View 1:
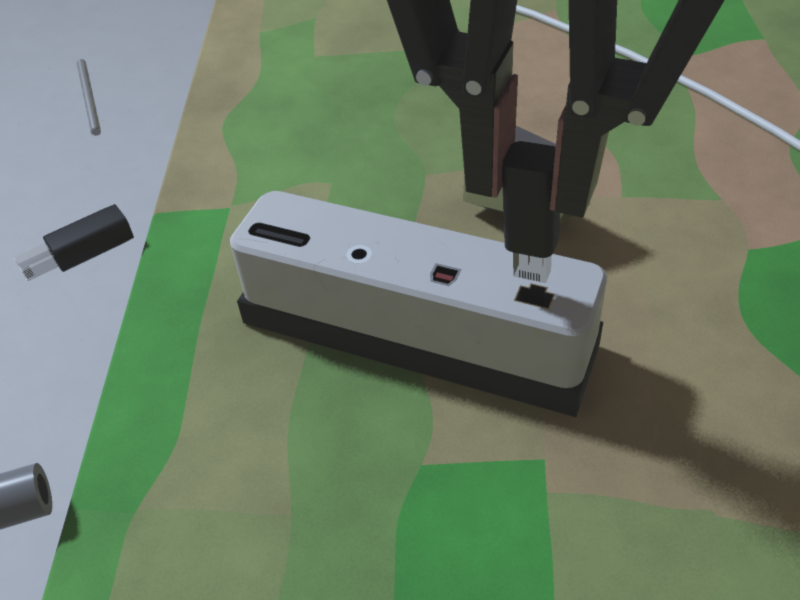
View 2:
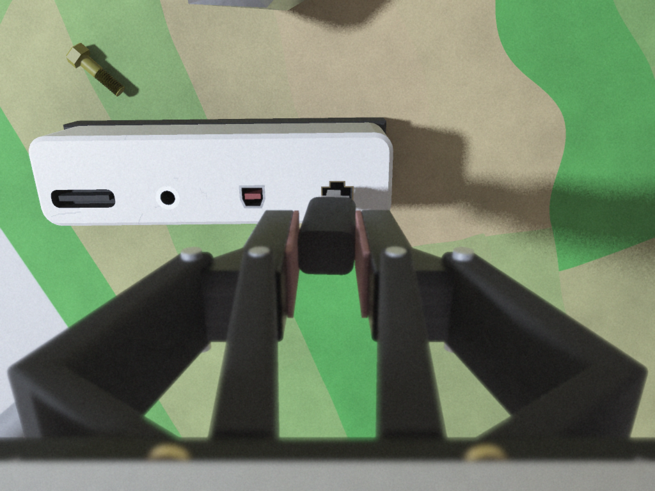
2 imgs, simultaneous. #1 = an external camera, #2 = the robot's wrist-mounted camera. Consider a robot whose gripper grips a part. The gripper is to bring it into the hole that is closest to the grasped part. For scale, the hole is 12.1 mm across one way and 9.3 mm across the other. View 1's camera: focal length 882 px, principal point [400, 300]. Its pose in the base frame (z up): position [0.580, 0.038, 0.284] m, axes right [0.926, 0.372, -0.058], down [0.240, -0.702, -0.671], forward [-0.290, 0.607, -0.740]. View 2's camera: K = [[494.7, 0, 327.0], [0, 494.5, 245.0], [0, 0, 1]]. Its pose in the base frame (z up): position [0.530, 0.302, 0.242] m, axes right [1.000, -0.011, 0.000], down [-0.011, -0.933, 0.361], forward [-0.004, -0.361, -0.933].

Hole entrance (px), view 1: [534, 297]
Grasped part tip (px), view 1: [532, 273]
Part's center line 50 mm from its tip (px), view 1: [531, 159]
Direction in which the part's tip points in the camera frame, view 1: [0.11, 0.69, 0.72]
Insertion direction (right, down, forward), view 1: [0.06, 0.67, 0.74]
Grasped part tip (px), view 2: [334, 203]
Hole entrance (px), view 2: [337, 196]
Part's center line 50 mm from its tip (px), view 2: [325, 251]
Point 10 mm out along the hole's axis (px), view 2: [337, 202]
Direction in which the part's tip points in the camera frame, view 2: [0.06, -0.36, 0.93]
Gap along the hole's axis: 11.5 mm
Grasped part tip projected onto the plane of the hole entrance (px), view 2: [333, 195]
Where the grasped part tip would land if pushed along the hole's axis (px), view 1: [530, 296]
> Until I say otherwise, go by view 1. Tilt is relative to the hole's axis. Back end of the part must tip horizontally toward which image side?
Right
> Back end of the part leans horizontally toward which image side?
Left
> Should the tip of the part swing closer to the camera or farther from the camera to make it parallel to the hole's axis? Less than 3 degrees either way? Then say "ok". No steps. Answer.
ok
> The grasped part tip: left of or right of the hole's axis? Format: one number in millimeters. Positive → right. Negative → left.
-1.4
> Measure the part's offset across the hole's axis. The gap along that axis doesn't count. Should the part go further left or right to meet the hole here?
right
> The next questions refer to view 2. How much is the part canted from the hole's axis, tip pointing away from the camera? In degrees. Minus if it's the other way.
0.4
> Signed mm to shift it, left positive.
-1.5 mm
